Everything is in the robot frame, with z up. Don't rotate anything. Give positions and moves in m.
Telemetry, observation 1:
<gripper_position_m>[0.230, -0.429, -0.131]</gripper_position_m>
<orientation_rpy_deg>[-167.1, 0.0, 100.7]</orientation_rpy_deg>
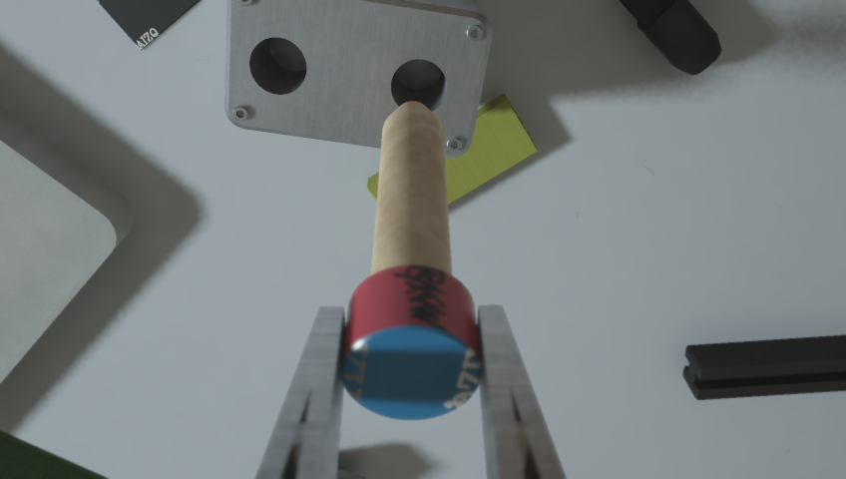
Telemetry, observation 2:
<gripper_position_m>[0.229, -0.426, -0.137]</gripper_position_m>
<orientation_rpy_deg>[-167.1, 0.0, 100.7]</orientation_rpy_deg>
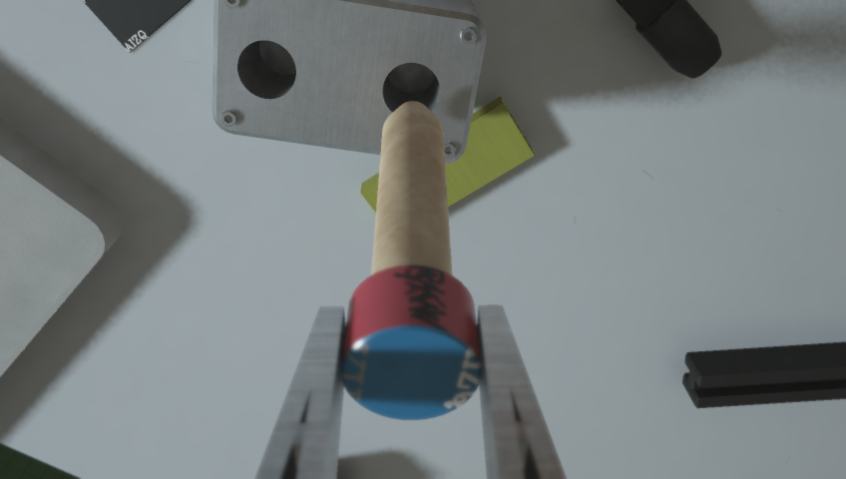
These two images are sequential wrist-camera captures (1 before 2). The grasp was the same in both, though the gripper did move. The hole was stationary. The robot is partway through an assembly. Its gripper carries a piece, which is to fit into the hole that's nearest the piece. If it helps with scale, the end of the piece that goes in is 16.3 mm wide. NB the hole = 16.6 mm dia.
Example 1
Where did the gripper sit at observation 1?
[0.230, -0.429, -0.131]
